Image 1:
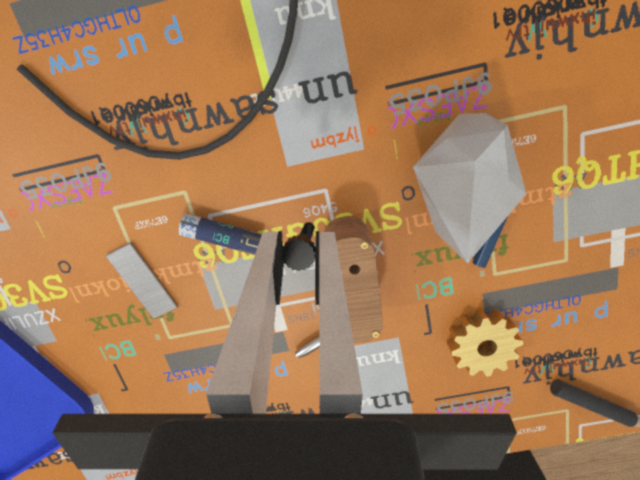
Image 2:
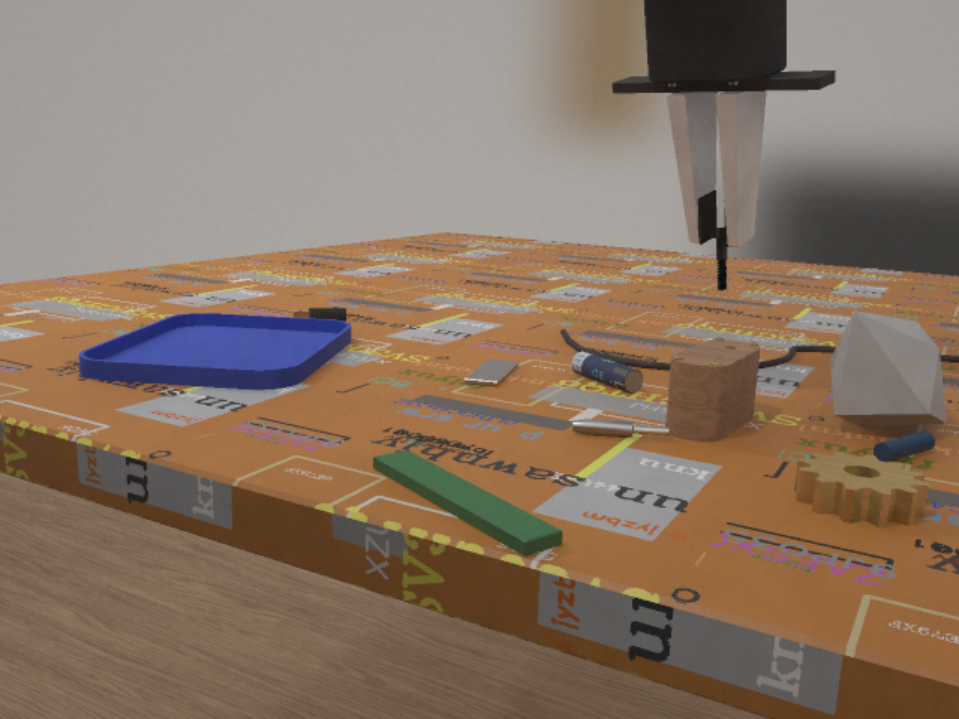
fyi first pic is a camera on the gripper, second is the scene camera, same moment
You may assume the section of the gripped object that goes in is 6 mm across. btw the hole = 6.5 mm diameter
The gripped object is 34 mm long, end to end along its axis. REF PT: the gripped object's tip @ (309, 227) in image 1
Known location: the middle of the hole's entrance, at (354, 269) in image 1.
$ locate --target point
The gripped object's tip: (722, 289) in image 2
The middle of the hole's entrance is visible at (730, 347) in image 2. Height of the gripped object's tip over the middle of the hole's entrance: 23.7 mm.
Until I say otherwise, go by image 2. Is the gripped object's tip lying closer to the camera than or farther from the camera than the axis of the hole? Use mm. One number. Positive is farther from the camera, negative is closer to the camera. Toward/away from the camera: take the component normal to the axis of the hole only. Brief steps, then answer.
Image 2: tip at (722, 289), hole at (730, 347)
Image 1: tip at (309, 227), hole at (354, 269)
Let g be the gap along the axis, d the offset away from image 2's camera, and s the offset to the right in image 2
s ≈ -7.3 mm
In image 2 it looks 31.5 mm out along the axis: 0.98 g + 0.2 d = 31.5
In image 1 it looks -24.0 mm out along the axis: 0.44 g - 0.86 d - 0.24 s = -24.0
Solving: g = 23.6 mm, d = 42.0 mm
Final answer: 42.0
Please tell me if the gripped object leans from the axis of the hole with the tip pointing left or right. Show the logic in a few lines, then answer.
Tip at (722, 289)
30 mm back along its center line: (721, 235)
If it were straight, that would be at (727, 235)
The difference has a component of 5.6 px left
At about 1.88 px/mm, that's 5.6 / 1.88 = 3.0 mm
Its rear end leans asin(3.0 / 30) = 6° that way, so its tip points right
Final answer: Right
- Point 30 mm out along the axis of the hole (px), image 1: (359, 295)
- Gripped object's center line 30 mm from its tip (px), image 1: (299, 251)
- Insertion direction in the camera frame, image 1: [0.00, -0.37, 0.93]
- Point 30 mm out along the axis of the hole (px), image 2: (736, 289)
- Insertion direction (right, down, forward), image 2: [-0.03, 0.97, 0.23]
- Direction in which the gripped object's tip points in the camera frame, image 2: [0.05, 0.99, 0.15]
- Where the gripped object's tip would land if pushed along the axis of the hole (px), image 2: (718, 331)
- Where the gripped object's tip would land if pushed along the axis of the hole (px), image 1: (310, 212)
